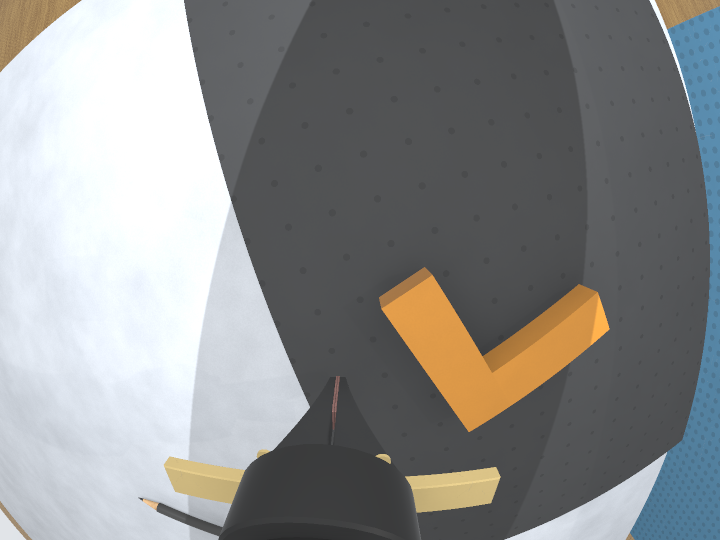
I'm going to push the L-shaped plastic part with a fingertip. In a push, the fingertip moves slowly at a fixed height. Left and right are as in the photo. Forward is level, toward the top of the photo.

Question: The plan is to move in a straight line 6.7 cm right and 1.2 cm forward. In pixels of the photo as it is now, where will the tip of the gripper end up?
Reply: [468, 361]

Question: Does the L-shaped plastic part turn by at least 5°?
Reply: No.

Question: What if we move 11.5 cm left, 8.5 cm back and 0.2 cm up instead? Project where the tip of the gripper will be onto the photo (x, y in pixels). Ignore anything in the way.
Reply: [179, 474]
